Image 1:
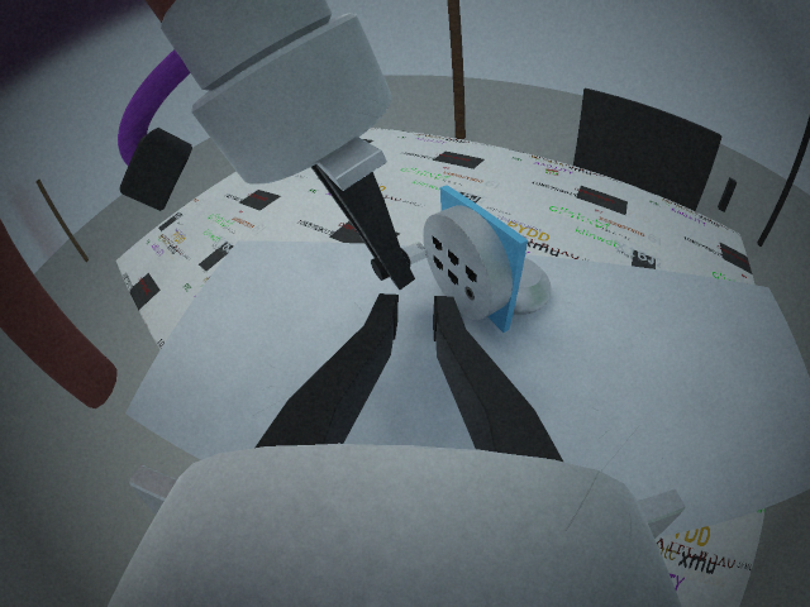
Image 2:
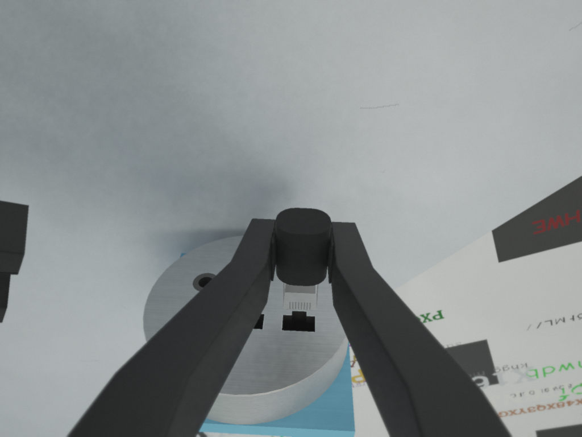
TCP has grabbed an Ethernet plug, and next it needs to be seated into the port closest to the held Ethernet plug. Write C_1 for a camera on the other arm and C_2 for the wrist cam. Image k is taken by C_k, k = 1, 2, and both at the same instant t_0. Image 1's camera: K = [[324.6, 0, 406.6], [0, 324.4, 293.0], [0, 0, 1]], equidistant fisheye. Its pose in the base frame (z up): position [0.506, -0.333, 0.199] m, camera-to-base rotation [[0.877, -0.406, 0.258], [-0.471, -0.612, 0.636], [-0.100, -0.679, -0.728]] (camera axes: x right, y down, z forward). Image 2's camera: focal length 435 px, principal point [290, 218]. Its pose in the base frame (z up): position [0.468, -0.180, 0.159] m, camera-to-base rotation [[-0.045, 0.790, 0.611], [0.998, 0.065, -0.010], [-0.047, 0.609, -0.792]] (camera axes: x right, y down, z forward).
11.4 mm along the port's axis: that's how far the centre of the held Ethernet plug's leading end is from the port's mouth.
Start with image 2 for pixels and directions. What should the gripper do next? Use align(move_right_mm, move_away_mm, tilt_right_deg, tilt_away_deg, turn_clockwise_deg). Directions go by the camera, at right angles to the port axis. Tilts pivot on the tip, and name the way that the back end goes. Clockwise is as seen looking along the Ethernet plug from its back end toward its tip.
align(-0.2, 0.1, 0, 0, 0)
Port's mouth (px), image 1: [437, 243]
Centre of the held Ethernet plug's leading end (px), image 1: [423, 248]
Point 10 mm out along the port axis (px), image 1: [425, 248]
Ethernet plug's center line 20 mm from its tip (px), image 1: [398, 260]
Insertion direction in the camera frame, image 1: [0.86, -0.42, 0.28]
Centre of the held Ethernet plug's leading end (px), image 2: [300, 302]
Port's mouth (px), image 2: [298, 323]
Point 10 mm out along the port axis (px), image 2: [299, 305]
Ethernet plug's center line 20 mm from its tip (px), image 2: [301, 261]
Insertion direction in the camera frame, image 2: [-0.01, 0.79, 0.61]
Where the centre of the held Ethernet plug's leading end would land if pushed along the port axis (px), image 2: [299, 323]
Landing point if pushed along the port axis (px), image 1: [437, 242]
